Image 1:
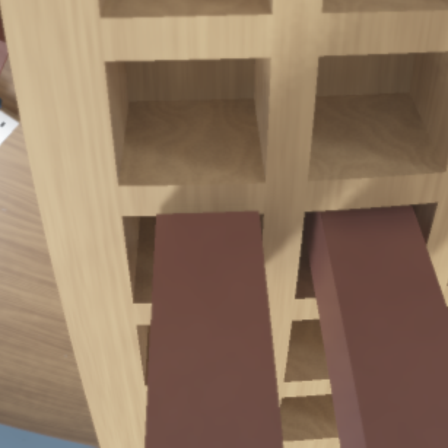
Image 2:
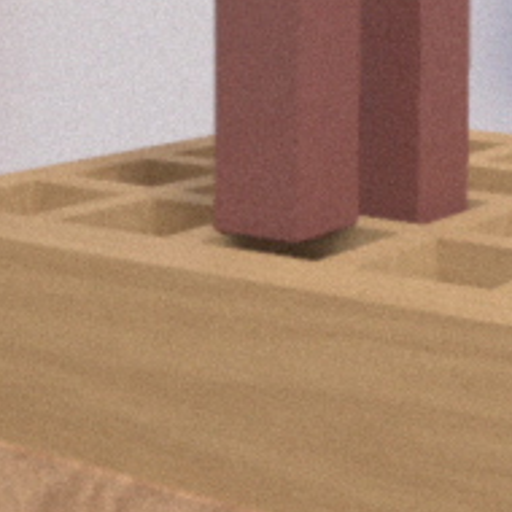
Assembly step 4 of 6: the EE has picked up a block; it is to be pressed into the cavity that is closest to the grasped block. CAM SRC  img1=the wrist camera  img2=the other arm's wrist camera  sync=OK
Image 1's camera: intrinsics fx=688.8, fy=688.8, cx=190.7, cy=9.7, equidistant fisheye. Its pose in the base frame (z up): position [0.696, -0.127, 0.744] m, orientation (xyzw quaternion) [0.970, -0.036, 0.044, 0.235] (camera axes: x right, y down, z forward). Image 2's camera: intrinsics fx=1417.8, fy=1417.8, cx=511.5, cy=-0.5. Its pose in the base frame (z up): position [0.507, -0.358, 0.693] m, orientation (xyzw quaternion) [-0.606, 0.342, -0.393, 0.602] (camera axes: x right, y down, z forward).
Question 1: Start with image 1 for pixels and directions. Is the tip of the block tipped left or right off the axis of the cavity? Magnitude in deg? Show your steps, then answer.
Tip at (208, 244)
30 mm back along its center line: (212, 389)
If it were straight, that would be at (212, 389)
The difference has a component of 0.0 px right
At about 6.94 px/mm, that's 0.0 / 6.94 = 0.0 mm
Its tail end leans asin(0.0 / 30) = 0° that way
Answer: 0°
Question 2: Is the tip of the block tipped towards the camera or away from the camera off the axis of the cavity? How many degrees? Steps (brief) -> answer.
If it were straight, the block would be seen about 47° from end-on
It's seen about 47° from end-on
Its tail end leans 47 - 47 = 0°
Answer: 0°
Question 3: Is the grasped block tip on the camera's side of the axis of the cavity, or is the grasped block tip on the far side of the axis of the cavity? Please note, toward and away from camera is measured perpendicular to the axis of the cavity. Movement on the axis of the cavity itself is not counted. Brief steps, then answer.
Image 1: tip at (208, 244), cavity at (194, 262)
Image 2: tip at (286, 230), cavity at (300, 237)
Let g be the gap along the axis, d the offset away from image 1's camera, and s the offset to the right in image 1
s ≈ 2.6 mm
In image 1 it looks -3.2 mm out along the axis: 0.74 g + 0.67 d - 0.01 s = -3.2
In image 2 it looks 1.3 mm out along the axis: 0.98 g - 0.13 d + 0.18 s = 1.3
Solving: g = 0.2 mm, d = -4.9 mm
Answer: camera's side
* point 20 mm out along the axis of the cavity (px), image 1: (194, 352)
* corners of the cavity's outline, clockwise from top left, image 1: (121, 216), (263, 213), (258, 301), (133, 303)
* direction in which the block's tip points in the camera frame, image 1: [0.00, -0.46, 0.89]
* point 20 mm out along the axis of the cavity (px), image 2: (301, 116)
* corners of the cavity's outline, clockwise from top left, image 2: (195, 242), (287, 216), (402, 232), (315, 262)
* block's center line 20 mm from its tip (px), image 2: (287, 111)
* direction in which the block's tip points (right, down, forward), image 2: [-0.02, 1.00, 0.06]
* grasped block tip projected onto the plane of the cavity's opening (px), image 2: (286, 231)
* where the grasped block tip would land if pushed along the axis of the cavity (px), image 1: (208, 243)
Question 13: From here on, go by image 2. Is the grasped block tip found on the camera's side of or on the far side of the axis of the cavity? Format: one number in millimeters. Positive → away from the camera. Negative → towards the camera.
5.1
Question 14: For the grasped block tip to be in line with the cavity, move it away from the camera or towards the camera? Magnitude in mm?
5.1 mm towards
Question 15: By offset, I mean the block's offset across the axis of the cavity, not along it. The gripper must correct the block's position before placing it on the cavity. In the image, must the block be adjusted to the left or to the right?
To the right
